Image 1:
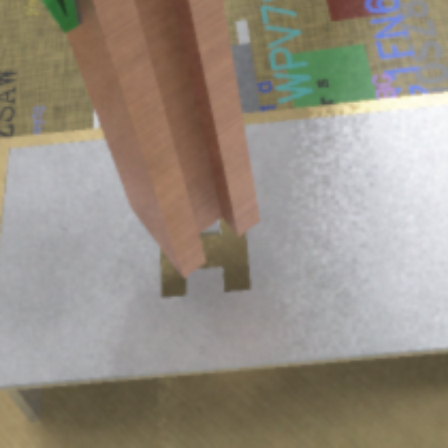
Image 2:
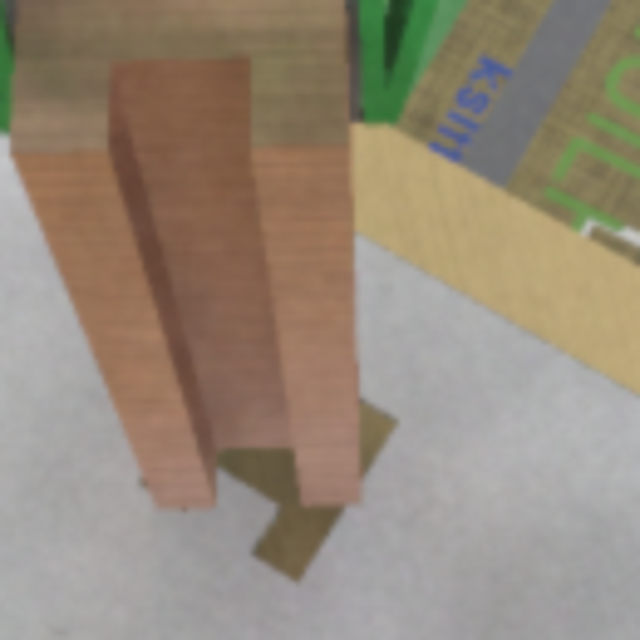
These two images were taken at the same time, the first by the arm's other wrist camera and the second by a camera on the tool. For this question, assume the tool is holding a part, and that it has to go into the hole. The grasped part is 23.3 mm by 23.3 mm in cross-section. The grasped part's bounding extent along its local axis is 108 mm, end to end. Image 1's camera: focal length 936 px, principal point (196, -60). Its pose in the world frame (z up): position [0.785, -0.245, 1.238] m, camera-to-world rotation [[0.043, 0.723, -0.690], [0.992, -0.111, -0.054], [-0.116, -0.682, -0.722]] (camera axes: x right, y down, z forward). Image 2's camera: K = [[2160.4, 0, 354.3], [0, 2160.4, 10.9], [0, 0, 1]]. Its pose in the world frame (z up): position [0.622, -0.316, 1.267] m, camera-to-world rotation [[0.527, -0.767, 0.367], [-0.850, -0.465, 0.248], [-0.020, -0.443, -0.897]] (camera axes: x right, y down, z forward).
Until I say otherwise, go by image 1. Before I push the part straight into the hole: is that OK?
No. Twist the part 33° clockwise, as seen from its rear end. Then slide it straight in.
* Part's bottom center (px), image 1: (194, 214)
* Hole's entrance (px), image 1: (203, 250)
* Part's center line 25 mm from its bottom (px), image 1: (180, 163)
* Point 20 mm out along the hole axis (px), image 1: (194, 214)
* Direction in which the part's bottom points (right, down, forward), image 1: [0.13, 0.68, 0.72]
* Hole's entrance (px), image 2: (269, 451)
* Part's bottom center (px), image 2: (258, 406)
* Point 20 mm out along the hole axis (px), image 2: (259, 406)
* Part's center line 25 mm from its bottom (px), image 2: (246, 342)
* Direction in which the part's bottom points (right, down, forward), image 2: [0.01, 0.43, 0.90]
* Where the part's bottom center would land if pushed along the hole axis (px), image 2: (268, 451)
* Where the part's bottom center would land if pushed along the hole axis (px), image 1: (203, 250)

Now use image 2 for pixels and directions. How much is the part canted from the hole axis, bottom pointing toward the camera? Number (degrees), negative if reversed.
-1
